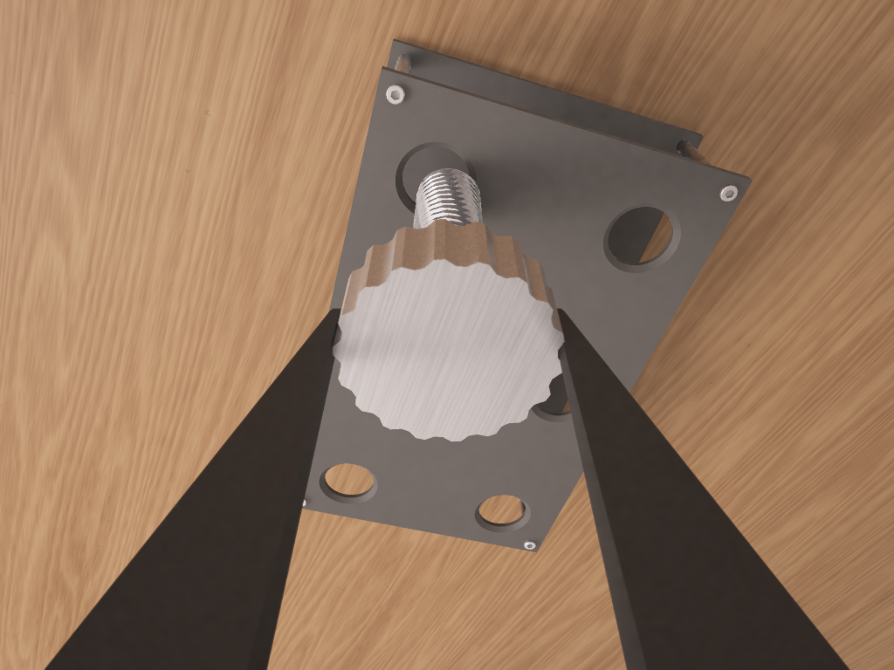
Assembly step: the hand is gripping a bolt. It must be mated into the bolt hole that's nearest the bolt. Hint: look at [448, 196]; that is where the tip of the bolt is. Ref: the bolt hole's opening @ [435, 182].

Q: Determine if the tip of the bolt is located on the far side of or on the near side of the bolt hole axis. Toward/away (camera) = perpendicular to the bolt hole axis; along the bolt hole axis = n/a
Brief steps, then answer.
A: Leading end at [448, 196], bolt hole at [435, 182]
Gap along the axis ≈ 2.4 mm
Pushed straight in, it lands at [448, 193]
Its miss has a component of 11.1 px to the far side
Scale that way ≈ 3.06 px/mm
Offset = 11.1 / 3.06 = 3.6 mm
Answer: far side
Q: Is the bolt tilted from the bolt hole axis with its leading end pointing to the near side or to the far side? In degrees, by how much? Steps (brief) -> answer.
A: If it were straight, the bolt would be seen about 22° from end-on
It's seen about 24° from end-on
Its tail end leans 24 - 22 = 2° to the far side, so its leading end points to the near side
Answer: 2° to the near side
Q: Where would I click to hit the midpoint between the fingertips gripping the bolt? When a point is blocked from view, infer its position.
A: [447, 315]
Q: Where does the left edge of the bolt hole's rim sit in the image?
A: [401, 181]
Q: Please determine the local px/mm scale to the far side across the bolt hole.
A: 3.1
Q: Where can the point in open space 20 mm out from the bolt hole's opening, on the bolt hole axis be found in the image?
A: [434, 207]
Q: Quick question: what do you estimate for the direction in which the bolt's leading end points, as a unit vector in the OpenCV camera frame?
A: [0.00, -0.59, 0.80]
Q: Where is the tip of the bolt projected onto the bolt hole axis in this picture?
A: [435, 185]
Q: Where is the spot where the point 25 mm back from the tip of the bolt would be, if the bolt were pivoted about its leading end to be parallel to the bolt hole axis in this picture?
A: [448, 230]
